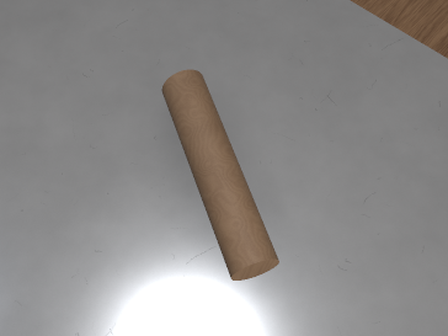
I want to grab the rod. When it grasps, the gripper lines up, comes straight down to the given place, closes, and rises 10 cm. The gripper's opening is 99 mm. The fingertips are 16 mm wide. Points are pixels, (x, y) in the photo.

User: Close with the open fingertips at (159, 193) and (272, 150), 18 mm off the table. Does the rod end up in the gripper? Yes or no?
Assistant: Yes
